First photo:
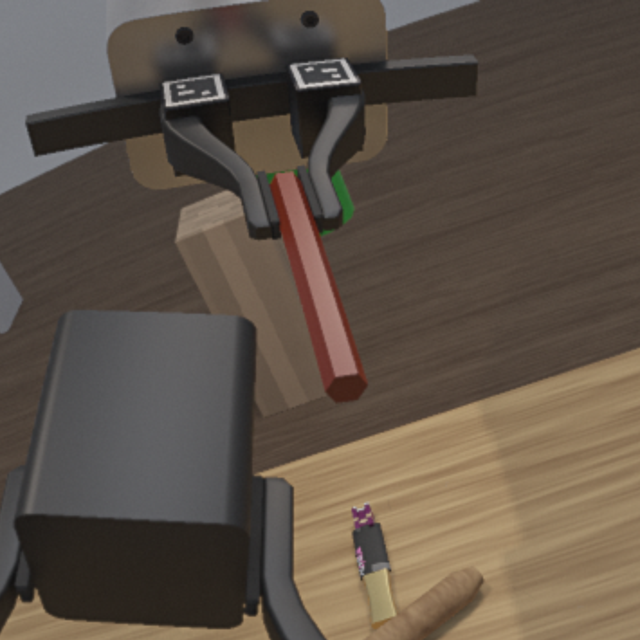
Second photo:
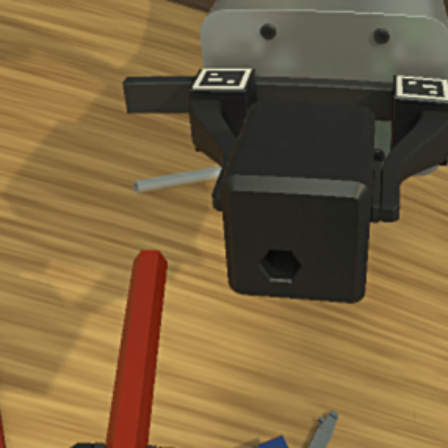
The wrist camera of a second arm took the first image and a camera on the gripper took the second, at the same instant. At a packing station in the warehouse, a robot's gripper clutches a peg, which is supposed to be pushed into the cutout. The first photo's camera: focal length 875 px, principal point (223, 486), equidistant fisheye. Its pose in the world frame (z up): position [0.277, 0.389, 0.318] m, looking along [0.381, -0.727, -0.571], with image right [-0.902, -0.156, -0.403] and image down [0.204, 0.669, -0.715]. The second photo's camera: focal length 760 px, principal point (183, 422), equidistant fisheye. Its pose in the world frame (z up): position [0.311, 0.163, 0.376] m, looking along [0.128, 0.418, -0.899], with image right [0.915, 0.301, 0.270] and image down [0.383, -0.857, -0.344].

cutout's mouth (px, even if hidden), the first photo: (180, 390)
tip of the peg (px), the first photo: (346, 388)
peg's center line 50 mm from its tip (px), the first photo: (298, 227)
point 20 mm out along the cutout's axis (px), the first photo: (188, 310)
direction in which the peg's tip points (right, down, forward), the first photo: [0.11, 0.78, -0.62]
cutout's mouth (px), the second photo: (280, 266)
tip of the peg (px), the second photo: (150, 261)
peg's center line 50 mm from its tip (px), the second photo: (127, 441)
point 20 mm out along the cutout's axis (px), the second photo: (267, 324)
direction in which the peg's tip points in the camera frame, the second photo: [0.06, -0.80, 0.60]
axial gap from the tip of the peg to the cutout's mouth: 1.8 mm
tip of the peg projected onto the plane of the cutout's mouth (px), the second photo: (152, 256)
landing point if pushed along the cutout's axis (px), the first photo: (347, 396)

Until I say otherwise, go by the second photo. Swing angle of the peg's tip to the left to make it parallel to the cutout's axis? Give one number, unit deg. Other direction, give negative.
-10

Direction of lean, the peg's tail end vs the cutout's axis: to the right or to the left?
right

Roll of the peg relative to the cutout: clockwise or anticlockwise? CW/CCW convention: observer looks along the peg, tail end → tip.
clockwise

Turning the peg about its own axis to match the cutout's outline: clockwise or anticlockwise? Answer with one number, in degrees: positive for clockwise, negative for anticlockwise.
-7

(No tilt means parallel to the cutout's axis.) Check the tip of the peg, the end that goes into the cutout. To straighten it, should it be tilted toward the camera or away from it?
Away from it

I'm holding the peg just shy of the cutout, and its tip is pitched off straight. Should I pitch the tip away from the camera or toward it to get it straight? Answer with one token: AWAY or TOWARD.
AWAY

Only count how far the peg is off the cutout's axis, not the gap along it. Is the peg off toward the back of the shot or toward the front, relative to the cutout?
Toward the back

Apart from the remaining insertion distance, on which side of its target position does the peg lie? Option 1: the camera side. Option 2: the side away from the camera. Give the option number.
2

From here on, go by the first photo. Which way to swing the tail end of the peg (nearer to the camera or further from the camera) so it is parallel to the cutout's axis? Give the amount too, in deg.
nearer, 4 degrees
